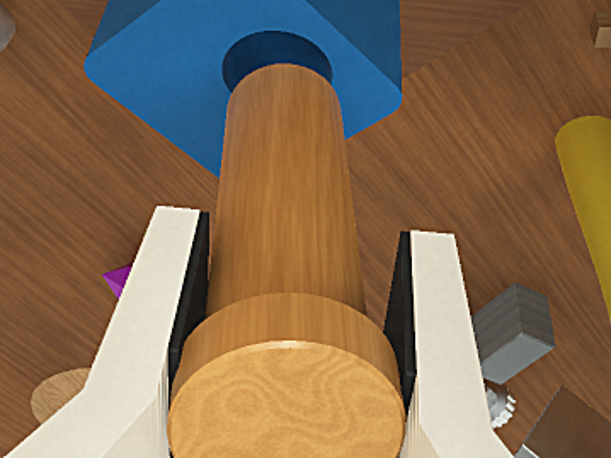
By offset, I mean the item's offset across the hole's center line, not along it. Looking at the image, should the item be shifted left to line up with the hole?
Yes
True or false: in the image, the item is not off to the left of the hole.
True
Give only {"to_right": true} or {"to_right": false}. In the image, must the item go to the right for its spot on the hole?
{"to_right": false}
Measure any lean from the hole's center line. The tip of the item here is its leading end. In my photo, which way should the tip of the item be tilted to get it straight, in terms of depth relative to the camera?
Toward the camera
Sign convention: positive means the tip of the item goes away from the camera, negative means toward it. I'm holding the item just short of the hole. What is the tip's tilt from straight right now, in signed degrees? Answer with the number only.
15
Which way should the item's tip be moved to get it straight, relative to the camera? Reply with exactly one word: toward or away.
toward
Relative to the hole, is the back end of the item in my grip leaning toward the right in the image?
Yes
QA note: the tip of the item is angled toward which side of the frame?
Left
